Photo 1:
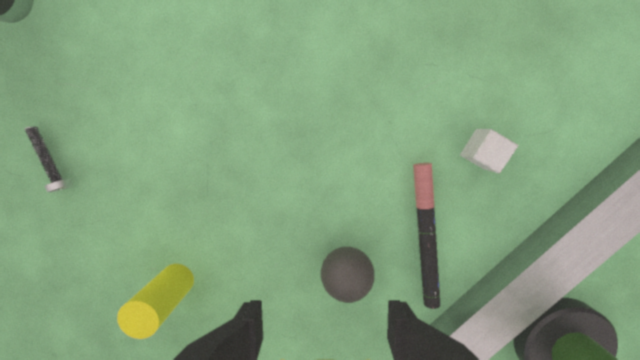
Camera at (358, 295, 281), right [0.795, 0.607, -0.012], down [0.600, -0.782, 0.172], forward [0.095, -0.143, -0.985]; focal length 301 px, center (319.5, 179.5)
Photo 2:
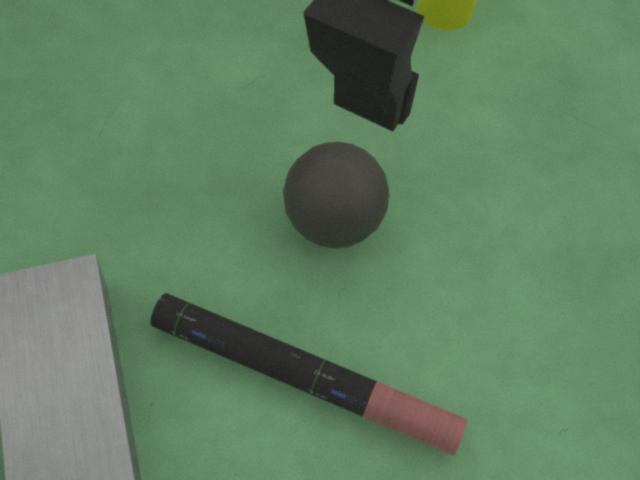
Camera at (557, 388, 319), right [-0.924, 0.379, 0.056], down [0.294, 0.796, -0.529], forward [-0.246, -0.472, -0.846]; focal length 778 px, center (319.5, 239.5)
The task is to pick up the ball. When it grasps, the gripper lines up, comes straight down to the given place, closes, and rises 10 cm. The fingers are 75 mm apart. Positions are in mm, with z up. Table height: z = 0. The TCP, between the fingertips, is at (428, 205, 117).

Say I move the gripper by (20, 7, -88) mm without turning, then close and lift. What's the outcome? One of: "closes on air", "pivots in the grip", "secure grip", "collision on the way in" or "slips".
secure grip
